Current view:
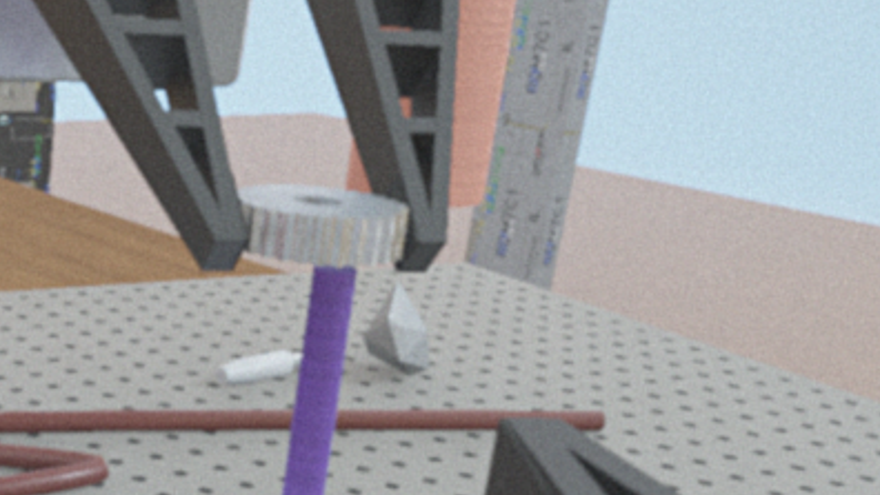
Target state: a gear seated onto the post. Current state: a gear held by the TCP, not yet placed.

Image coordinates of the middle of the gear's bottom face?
(312, 246)

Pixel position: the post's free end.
(335, 267)

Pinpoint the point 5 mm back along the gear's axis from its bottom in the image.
(316, 217)

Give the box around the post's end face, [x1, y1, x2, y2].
[313, 262, 357, 273]

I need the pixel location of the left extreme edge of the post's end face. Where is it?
(313, 265)

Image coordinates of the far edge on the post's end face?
(336, 263)

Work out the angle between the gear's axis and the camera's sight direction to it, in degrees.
78°

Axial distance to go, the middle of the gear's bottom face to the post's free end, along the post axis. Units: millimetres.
3.2 mm

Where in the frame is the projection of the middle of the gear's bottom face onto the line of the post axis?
(338, 249)

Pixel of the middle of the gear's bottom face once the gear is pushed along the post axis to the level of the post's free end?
(309, 264)
